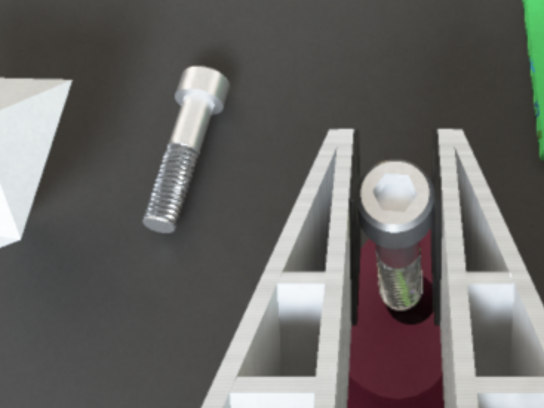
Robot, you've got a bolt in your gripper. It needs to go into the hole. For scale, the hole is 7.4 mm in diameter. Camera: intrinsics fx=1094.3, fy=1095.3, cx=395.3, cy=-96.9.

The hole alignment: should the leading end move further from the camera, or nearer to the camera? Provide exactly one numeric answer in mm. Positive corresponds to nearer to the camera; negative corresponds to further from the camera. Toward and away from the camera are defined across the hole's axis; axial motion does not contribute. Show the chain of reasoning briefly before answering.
Leading end at [400, 289], hole at [410, 298]
Gap along the axis ≈ 3.0 mm
Pushed straight in, it lands at [400, 297]
Its miss has a component of 1.0 px further from the camera
Scale that way ≈ 7.09 px/mm
Offset = 1.0 / 7.09 = 0.1 mm
Answer: 0.1
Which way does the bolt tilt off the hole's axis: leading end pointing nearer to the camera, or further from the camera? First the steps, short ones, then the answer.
If it were straight, the bolt would be seen about 20° from end-on
It's seen about 21° from end-on
Its rear end leans 21 - 20 = 1° further from the camera, so its leading end points nearer to the camera
Answer: Nearer
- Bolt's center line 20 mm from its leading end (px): [397, 229]
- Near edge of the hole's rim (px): [410, 325]
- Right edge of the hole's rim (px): [436, 299]
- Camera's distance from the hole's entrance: 16.5 cm
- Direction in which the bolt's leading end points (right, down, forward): [0.03, 0.65, 0.76]
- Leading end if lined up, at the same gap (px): [410, 290]
